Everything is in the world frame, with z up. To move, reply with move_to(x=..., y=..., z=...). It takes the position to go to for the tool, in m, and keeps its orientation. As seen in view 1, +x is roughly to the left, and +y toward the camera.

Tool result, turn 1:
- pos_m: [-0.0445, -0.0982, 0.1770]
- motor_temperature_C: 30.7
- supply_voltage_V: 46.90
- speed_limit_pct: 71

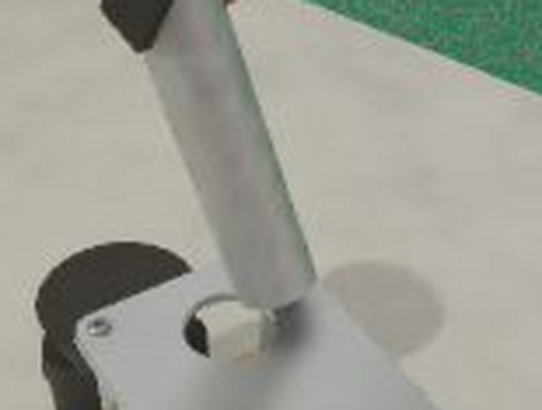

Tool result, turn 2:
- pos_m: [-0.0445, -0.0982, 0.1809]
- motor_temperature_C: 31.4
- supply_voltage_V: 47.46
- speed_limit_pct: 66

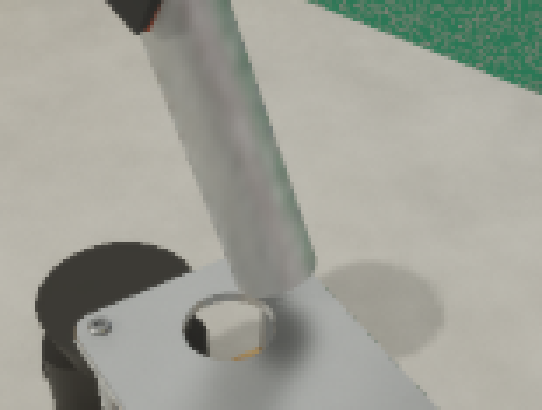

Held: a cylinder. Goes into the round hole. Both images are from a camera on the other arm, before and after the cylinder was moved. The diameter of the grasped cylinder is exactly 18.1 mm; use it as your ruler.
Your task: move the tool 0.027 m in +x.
move_to(x=-0.0175, y=-0.0982, z=0.1809)
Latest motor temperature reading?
31.4 C
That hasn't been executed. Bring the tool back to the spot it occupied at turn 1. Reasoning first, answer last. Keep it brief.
Now at [-0.0445, -0.0982, 0.1809]
Move by [0.0000, 0.0000, -0.0039]
x: -0.0445 + 0.0000 = -0.0445
y: -0.0982 + 0.0000 = -0.0982
z: 0.1809 - 0.0039 = 0.1770
So: move_to(x=-0.0445, y=-0.0982, z=0.1770)
